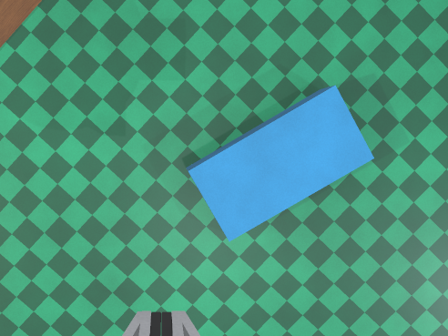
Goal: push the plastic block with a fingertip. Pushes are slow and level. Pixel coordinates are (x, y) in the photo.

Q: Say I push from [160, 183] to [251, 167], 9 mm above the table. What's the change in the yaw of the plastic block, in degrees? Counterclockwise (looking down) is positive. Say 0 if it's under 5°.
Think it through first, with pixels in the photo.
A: In the photo, it goes mostly right.
The center of mass is at [276, 163].
The push's line passes through the center of mass.
Pushing right, through the center of mass, slides it with almost no turn.
Answer: 0
